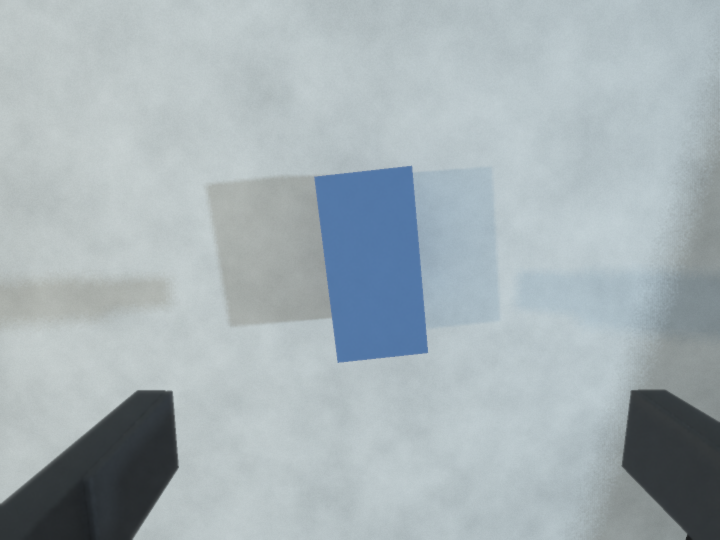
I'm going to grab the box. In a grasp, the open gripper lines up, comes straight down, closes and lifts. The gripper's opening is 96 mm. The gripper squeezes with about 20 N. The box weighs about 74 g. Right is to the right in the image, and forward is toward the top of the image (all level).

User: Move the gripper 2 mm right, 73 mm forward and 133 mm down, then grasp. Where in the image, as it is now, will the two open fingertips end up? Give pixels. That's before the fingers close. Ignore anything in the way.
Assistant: (281, 143) and (477, 144)

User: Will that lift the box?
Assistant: No.

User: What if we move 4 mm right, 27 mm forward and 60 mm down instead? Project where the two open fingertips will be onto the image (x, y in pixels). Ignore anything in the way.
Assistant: (253, 259) and (535, 260)

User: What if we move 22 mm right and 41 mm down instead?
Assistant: (302, 356) and (612, 356)
